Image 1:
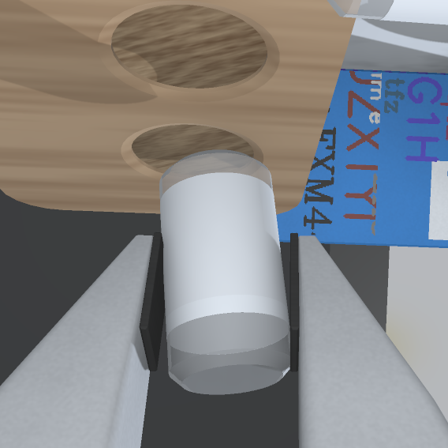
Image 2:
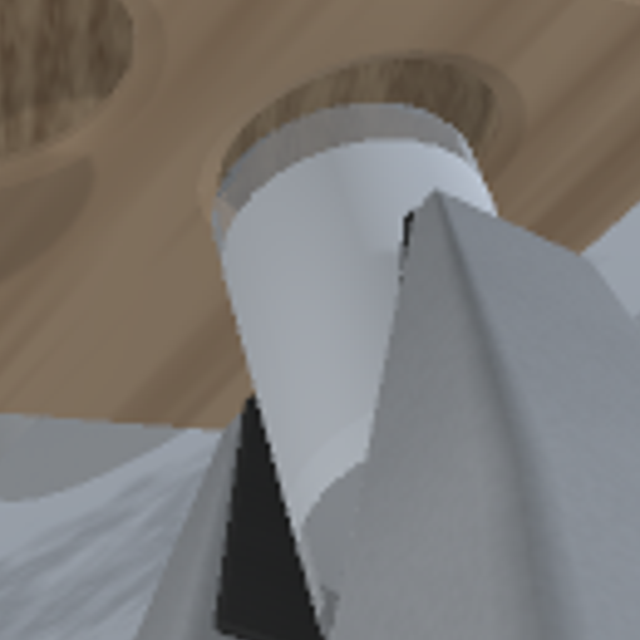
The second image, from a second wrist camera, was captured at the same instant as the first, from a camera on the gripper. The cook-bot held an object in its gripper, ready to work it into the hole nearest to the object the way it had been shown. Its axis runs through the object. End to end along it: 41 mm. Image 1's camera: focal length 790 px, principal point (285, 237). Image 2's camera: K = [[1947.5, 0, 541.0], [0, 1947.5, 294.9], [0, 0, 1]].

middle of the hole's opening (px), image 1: (192, 156)
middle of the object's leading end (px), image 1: (215, 174)
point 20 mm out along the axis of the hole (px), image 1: (188, 249)
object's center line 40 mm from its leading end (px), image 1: (232, 376)
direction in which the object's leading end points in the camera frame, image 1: [-0.11, -0.89, 0.43]
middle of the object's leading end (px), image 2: (340, 183)
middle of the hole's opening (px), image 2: (364, 160)
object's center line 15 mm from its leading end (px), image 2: (387, 325)
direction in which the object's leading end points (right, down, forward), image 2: [-0.30, -0.74, 0.60]
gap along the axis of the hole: 7.5 mm
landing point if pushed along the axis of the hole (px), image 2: (315, 109)
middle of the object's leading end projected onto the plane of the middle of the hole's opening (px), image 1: (216, 138)
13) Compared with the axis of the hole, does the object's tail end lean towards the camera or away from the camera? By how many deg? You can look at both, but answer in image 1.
towards, 7 deg
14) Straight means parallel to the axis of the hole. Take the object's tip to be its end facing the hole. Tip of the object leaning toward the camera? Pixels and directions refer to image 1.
No
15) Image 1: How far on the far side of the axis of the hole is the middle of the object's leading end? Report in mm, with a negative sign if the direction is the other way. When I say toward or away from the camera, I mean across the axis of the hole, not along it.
-8.7
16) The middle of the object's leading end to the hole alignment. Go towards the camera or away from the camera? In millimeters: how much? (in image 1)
away, 8.7 mm
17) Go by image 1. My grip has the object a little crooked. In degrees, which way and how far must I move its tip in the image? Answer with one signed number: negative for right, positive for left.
-6°
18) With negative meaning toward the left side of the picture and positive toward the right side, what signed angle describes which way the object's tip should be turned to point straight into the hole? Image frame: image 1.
+6°
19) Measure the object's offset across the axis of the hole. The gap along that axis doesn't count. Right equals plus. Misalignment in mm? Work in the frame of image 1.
4.5 mm
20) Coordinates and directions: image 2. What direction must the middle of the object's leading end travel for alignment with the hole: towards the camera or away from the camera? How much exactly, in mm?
away, 9.4 mm
